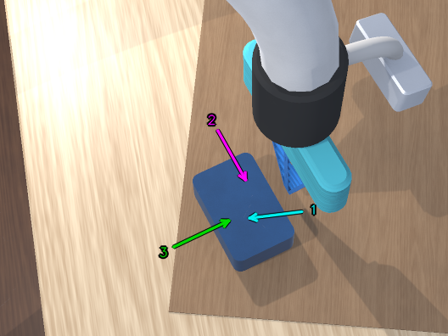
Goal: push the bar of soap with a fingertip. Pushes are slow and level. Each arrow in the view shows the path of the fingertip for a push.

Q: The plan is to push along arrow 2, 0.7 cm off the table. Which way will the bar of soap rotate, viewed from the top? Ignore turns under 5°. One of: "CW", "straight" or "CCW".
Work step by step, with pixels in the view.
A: The push goes from (217, 130) to (245, 179).
In the view, it goes mostly down.
The center of mass is at (243, 211).
The push's line passes right of the center of mass.
Pushing down, right of the center of mass, turns it clockwise.
Answer: CW
